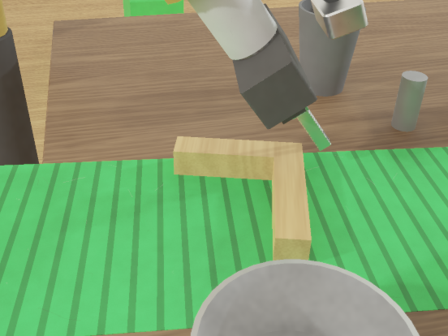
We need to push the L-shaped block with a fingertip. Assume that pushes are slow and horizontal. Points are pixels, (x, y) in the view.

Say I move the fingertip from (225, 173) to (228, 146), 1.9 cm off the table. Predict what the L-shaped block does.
It slides, and turns clockwise by about 15° (seen from above).
